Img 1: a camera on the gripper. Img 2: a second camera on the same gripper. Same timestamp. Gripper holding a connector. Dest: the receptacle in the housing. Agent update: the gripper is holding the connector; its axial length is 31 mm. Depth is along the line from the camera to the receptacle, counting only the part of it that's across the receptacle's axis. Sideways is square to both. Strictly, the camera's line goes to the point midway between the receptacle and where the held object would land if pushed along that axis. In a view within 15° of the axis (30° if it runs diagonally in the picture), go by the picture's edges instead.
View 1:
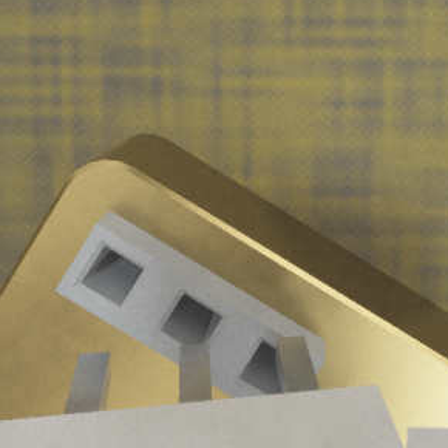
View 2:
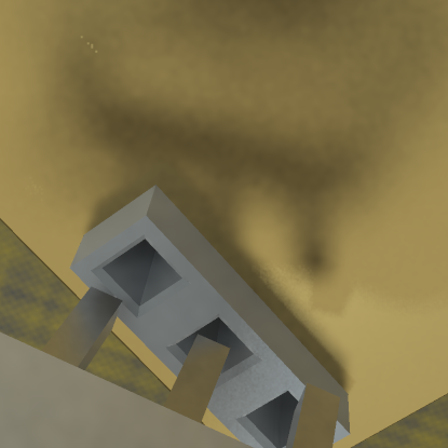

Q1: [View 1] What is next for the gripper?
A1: Swing the connector's rear end 11 deg left and 2 deg towards the camera, pivoting on its leading end. Turn it 32 deg clockwise, as seen from its rear end. Move the connector 1.9 mm left and 1.9 mm towards the camera. Then push it straight in.
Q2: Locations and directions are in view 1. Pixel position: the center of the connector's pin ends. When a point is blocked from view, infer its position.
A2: [194, 357]
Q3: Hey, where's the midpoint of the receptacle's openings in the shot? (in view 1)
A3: [190, 326]
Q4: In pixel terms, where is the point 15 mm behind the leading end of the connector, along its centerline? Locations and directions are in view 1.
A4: [196, 437]
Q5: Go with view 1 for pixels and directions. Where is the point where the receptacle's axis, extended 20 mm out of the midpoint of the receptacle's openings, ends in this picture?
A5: [156, 409]
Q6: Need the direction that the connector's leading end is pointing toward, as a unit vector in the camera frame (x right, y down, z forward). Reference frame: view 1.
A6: [-0.17, -0.19, 0.97]
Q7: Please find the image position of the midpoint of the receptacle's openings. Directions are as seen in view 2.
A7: [214, 353]
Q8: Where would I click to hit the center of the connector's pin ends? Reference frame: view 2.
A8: [208, 355]
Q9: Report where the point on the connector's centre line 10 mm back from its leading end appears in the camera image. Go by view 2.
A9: [182, 415]
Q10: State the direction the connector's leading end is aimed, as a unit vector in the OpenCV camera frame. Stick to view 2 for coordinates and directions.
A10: [0.17, -0.19, 0.97]
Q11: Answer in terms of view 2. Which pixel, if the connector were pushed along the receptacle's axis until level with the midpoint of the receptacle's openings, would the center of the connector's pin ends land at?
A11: [211, 332]
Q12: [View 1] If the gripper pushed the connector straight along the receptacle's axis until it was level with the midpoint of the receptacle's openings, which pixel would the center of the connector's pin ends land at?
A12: [199, 344]
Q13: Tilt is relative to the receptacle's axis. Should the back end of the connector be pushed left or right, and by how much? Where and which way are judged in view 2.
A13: Right, 8°
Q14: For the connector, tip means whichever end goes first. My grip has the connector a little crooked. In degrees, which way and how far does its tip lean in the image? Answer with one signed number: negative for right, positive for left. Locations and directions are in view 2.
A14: -8°
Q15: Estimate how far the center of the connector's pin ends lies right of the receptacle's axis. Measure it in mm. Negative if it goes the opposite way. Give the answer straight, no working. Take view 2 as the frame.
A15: -0.6
